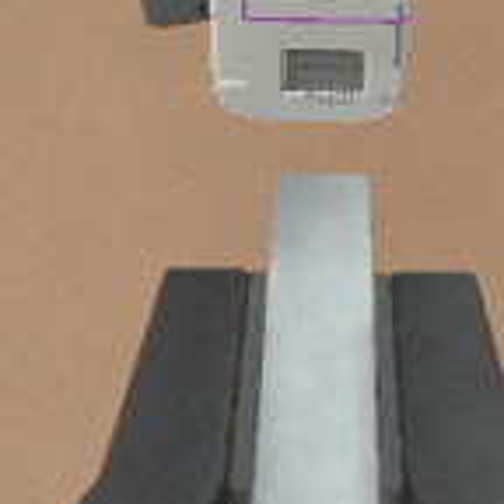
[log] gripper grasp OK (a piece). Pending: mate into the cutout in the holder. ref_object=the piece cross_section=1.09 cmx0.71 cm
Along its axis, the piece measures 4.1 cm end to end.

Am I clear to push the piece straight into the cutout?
Yes. It's lined up and straight, so guide it straight in.

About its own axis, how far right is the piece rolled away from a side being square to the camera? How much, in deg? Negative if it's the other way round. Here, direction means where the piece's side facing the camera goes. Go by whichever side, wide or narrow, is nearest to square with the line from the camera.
0.0
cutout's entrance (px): (324, 73)
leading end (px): (322, 195)
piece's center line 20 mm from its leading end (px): (318, 350)
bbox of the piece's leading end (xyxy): [276, 172, 368, 217]
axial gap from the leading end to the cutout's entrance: 21.2 mm
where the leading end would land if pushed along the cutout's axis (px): (324, 73)
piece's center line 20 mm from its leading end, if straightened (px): (318, 350)
